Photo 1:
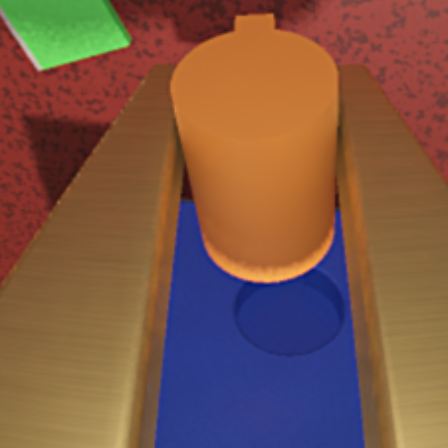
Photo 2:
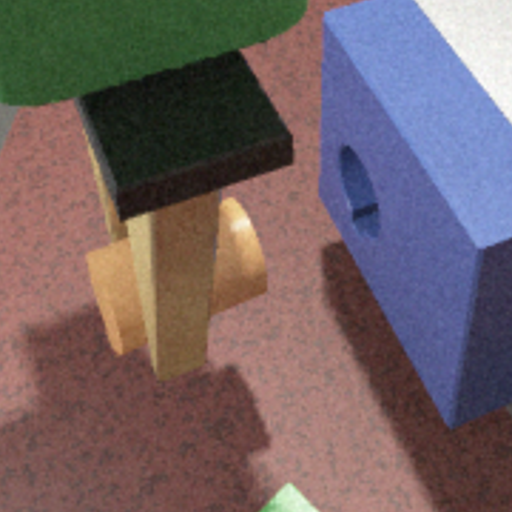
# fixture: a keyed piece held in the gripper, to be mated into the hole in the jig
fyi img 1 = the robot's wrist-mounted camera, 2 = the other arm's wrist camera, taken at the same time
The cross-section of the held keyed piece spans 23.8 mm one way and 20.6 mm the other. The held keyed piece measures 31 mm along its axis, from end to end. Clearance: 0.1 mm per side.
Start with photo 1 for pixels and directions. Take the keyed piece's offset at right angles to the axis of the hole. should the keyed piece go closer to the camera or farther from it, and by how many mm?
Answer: farther from the camera, 1.1 mm
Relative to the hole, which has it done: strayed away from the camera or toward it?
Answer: toward
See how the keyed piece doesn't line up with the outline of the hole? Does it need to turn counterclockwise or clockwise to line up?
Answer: clockwise
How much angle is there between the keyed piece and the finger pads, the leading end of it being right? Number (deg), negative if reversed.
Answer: 4
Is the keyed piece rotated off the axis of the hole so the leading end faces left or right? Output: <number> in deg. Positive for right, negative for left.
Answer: 4
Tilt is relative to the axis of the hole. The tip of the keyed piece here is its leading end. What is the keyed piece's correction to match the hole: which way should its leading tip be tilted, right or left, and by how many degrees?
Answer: Left, 4 degrees
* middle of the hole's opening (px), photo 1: x=289, y=305
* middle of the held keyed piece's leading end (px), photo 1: x=267, y=226
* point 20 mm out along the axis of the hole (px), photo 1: x=293, y=249
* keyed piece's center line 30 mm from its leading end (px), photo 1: x=254, y=84
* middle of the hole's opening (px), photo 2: x=357, y=191
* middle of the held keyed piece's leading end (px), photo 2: x=246, y=245
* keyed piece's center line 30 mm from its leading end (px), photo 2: x=108, y=301
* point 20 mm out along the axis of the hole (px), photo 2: x=273, y=221
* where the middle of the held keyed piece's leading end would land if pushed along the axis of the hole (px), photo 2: x=366, y=202
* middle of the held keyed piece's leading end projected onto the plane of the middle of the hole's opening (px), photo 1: x=266, y=309
